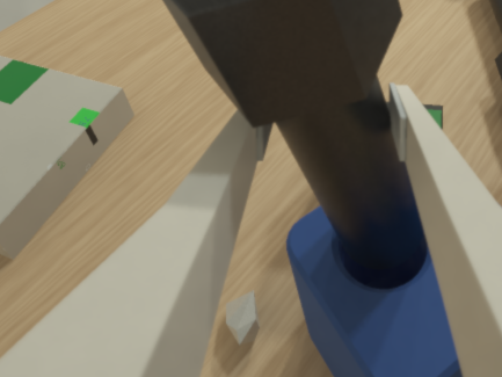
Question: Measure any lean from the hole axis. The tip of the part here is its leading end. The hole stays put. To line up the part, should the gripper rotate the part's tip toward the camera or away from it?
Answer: Rotate the tip 4° toward the camera.
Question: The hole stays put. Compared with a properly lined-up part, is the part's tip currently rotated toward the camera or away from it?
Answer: The tip is rotated 4° away from the camera.
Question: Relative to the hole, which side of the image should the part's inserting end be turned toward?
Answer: Left
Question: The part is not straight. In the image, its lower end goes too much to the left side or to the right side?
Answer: right
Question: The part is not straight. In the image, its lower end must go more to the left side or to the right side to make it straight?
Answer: left
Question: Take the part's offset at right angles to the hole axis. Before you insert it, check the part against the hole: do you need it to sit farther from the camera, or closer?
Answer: Closer
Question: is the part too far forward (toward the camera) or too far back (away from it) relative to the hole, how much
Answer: too far back, 2.4 mm
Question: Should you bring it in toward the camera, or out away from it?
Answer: In toward the camera
